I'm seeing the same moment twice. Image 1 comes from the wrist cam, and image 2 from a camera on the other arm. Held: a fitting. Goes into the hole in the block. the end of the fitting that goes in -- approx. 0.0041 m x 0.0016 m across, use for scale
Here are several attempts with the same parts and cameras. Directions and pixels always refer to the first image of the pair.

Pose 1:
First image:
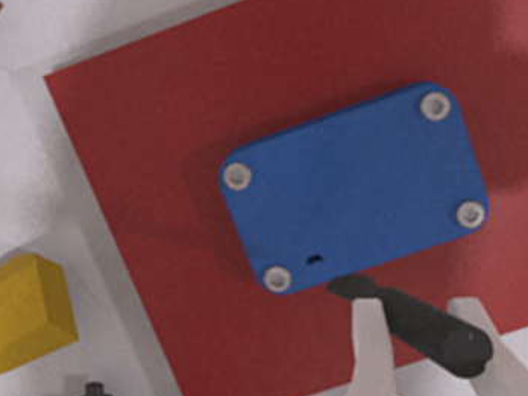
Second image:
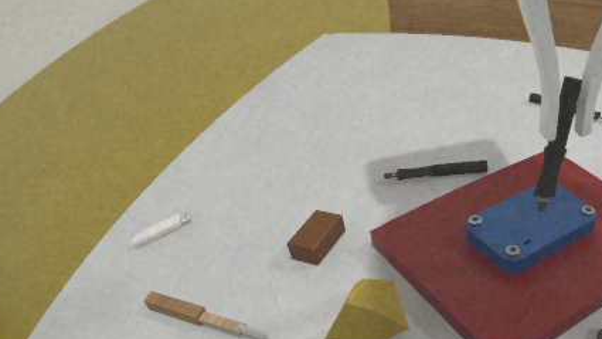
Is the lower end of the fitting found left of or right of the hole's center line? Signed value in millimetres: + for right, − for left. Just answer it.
5.9
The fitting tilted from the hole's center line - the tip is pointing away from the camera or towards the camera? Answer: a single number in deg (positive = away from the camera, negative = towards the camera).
11
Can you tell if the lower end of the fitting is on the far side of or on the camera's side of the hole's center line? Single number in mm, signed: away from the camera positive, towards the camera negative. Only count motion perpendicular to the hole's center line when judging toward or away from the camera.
-0.7
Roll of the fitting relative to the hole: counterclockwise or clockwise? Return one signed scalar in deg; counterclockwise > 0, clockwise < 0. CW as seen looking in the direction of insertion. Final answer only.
-19
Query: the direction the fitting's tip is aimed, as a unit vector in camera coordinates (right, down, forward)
[-0.21, -0.02, 0.98]

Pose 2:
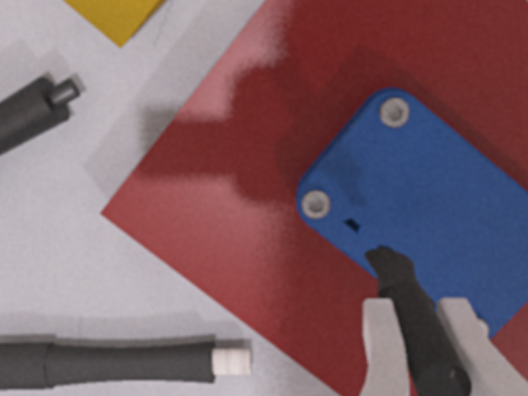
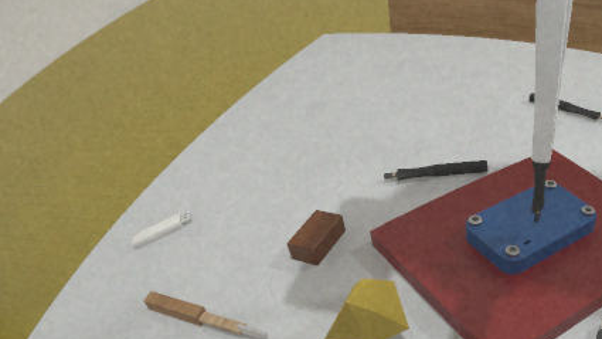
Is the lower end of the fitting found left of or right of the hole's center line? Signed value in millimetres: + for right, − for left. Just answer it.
5.6
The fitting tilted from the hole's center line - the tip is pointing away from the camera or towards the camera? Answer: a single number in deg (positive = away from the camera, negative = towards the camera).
1
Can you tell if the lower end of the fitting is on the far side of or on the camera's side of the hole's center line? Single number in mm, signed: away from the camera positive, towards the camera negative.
4.6
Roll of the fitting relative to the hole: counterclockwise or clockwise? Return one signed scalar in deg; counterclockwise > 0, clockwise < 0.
24
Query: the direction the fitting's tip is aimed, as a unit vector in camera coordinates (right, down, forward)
[0.00, -0.21, 0.98]
